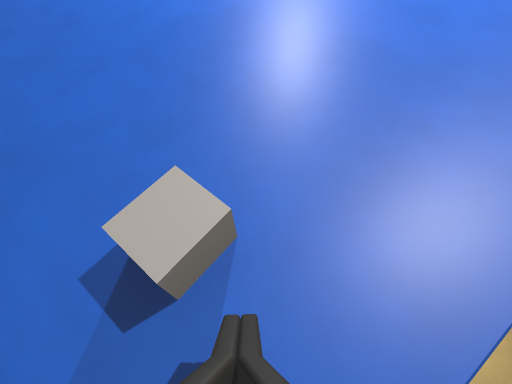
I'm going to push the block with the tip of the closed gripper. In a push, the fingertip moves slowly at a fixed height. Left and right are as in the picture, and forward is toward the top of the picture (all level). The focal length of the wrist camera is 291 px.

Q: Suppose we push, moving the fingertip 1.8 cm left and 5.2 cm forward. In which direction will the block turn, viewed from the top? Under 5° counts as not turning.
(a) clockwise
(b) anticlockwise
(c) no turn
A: b

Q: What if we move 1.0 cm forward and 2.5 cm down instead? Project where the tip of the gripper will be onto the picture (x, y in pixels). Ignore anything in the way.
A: [244, 313]

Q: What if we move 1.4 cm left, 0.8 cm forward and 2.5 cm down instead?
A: [217, 318]
